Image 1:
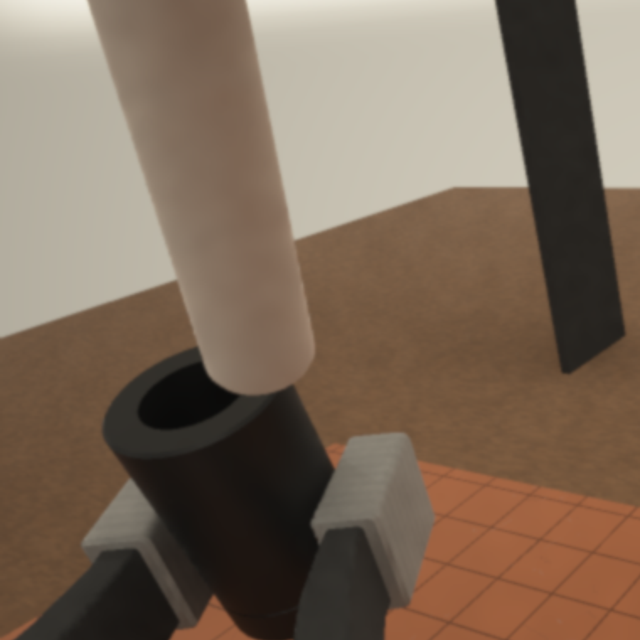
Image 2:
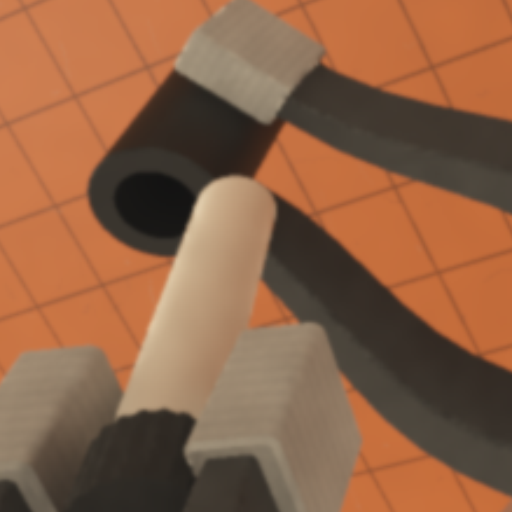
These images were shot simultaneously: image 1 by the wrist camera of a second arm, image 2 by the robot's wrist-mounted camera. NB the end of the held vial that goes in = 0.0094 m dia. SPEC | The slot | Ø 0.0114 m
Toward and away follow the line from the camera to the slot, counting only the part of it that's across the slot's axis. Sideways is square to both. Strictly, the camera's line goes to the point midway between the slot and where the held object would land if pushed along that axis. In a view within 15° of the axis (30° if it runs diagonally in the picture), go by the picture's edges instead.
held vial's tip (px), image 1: (263, 361)
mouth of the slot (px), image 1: (194, 392)
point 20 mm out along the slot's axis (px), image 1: (105, 242)
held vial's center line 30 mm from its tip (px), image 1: (189, 78)
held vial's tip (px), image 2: (237, 206)
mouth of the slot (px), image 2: (157, 205)
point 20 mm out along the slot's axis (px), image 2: (96, 295)
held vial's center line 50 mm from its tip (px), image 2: (165, 440)
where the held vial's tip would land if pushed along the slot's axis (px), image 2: (262, 163)
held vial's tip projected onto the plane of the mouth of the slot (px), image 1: (301, 437)

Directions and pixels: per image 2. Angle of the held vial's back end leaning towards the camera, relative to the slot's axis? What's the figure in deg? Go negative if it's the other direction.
13

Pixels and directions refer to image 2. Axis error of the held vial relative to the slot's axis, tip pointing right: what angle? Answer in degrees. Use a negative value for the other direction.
-5

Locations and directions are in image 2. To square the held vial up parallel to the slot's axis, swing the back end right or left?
left

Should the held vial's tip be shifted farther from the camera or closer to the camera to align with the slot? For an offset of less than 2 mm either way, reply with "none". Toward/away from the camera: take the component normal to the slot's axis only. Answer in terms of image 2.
farther
